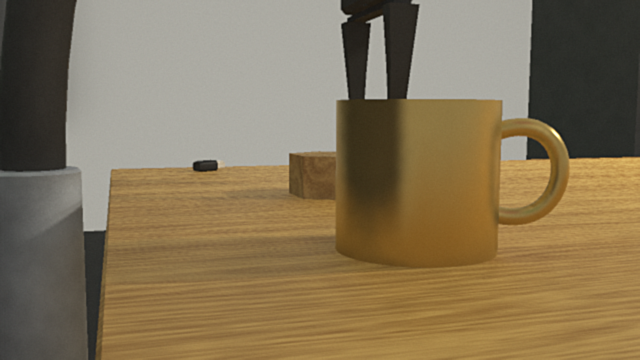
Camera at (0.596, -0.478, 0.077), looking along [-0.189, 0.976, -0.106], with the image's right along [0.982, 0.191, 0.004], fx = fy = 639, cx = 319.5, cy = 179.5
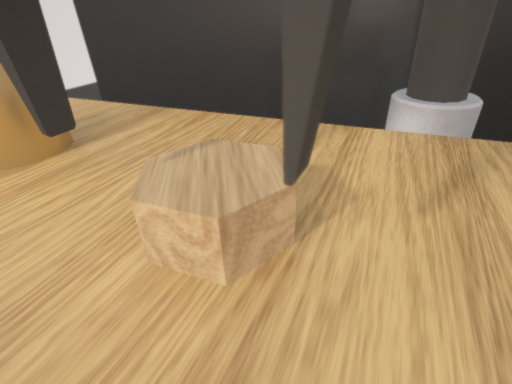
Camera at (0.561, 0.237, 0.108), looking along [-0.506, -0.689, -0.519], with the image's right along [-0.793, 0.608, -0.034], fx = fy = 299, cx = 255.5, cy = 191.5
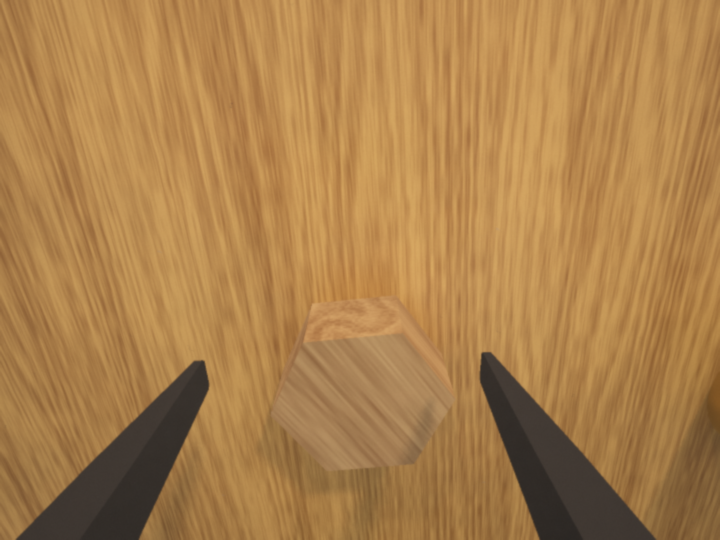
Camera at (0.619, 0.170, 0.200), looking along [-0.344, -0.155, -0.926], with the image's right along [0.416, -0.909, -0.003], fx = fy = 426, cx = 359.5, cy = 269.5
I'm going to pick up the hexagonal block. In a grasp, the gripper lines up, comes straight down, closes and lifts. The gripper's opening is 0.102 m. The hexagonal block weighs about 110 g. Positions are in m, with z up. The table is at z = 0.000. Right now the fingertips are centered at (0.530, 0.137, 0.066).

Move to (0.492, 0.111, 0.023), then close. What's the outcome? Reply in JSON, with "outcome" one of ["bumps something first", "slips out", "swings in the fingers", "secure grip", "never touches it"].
{"outcome": "secure grip"}

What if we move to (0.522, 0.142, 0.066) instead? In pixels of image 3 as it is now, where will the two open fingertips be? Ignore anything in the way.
(186, 384) and (455, 376)

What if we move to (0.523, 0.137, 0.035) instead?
(225, 343) and (453, 337)
